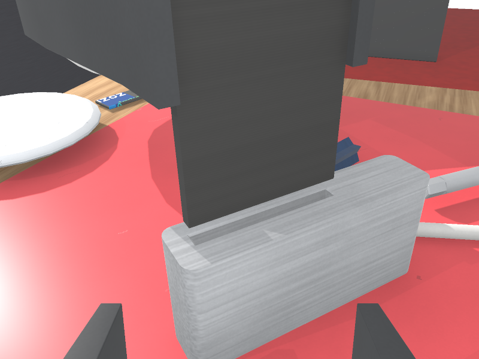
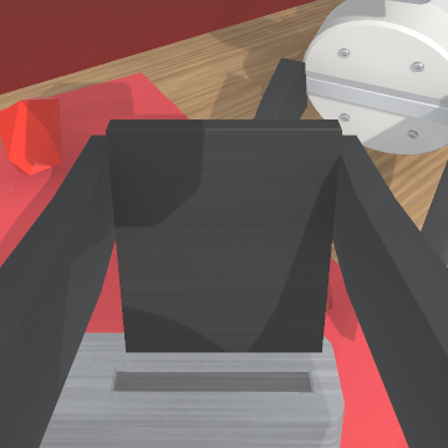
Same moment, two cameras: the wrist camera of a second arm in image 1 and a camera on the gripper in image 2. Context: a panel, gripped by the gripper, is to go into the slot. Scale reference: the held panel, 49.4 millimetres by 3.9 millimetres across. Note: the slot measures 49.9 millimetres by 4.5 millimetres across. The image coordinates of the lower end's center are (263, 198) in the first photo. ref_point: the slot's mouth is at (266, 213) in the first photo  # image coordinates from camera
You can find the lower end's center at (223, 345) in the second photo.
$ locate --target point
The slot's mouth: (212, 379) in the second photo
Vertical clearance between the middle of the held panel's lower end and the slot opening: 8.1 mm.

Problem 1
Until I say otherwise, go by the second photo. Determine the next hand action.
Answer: Move the panel 3.0 mm left and 2.8 mm closer to the camera. Then slide it straight in.
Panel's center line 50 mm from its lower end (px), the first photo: (264, 21)
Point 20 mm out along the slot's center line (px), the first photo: (267, 156)
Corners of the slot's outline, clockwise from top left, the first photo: (189, 235), (325, 187), (334, 193), (196, 243)
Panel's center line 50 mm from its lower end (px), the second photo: (224, 183)
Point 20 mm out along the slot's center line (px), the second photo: (211, 321)
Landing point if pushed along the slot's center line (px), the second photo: (223, 367)
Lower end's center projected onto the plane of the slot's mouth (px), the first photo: (263, 220)
